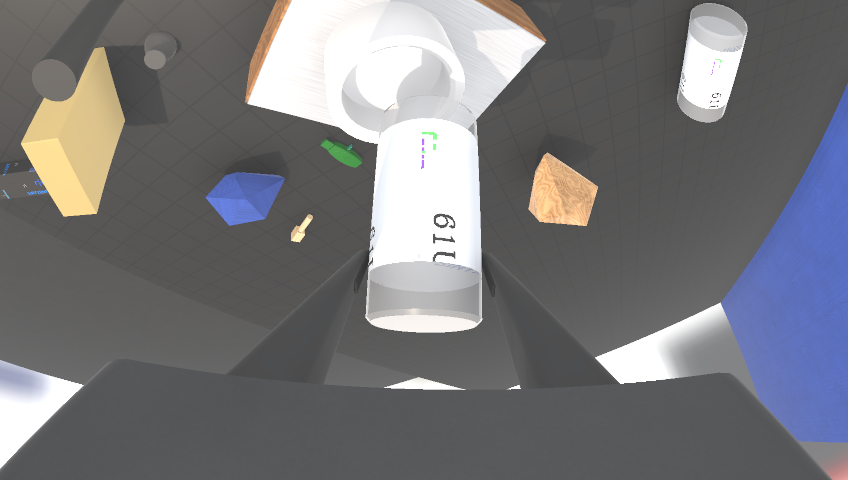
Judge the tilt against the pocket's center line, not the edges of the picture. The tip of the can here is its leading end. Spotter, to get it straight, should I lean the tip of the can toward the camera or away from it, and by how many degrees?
Away from the camera, 8°

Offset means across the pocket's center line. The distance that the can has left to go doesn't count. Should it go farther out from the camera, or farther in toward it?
Farther in toward the camera, 16.7 mm.

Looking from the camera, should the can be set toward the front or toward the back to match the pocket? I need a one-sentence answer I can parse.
It should be set toward the front.

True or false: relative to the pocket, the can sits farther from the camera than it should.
True

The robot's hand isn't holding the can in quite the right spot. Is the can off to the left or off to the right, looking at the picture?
It's off to the right.

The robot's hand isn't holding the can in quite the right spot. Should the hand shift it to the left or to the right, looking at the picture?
It should shift it to the left.

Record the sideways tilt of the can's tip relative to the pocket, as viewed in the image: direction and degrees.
Right, 15°

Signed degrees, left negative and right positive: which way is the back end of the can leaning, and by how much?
-15°
